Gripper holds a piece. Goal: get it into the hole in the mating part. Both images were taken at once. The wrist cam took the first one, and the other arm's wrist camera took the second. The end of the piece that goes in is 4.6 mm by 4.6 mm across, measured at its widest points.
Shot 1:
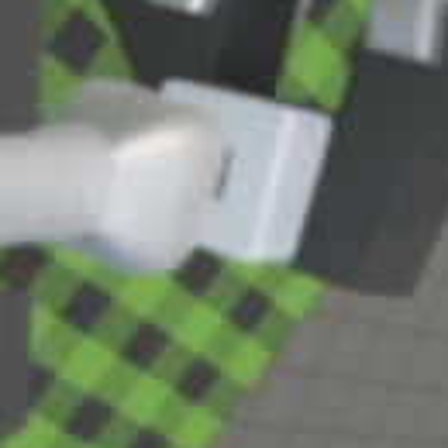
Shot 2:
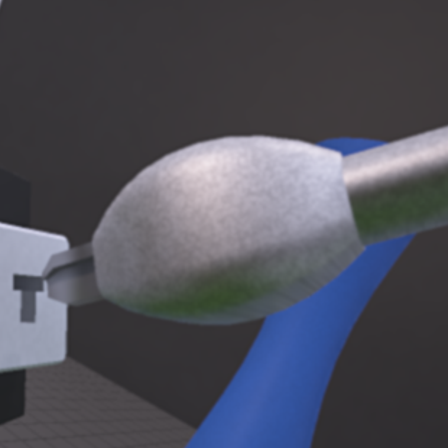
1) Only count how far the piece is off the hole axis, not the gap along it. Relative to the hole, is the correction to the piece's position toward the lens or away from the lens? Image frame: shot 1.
Away from the lens

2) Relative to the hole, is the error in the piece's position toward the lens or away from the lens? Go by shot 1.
Toward the lens

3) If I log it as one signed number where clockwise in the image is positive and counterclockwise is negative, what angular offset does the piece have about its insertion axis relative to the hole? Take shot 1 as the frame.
5°

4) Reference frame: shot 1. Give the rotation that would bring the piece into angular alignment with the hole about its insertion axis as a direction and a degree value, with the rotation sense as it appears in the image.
anticlockwise 5 deg

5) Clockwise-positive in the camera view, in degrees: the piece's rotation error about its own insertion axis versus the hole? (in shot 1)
5°

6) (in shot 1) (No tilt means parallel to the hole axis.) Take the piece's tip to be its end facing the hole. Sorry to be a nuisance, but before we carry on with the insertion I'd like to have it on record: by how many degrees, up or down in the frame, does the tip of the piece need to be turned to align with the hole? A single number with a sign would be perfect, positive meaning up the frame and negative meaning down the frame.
-3°

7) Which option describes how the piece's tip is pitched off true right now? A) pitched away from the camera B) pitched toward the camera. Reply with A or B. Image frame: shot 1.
A

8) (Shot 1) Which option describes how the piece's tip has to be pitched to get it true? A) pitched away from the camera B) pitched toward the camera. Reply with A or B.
B
